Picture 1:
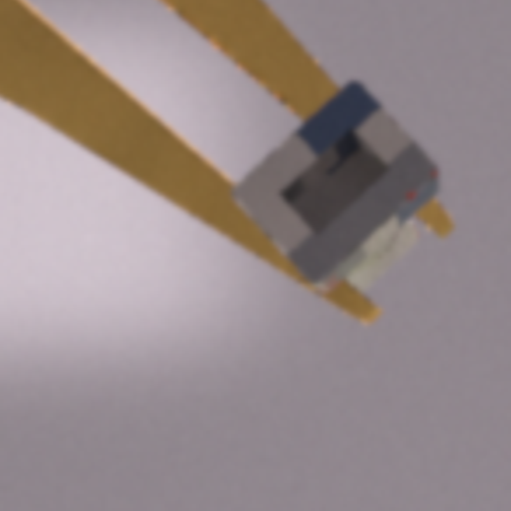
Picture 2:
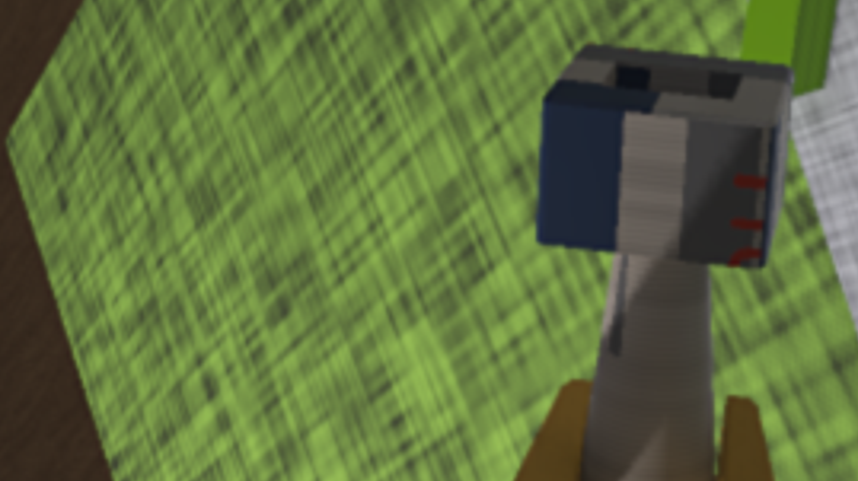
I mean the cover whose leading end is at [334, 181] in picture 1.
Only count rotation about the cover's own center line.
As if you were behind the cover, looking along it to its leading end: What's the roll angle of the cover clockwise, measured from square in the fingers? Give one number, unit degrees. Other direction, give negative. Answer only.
-7

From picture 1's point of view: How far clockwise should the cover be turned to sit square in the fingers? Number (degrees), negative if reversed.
-7

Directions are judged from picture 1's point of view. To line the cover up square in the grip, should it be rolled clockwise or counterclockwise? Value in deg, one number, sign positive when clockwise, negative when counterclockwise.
-7
